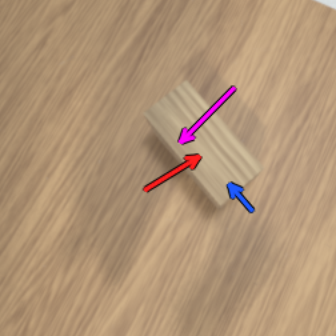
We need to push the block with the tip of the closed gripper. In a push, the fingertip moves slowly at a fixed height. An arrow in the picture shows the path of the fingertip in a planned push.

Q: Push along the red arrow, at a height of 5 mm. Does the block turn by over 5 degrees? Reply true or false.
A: false
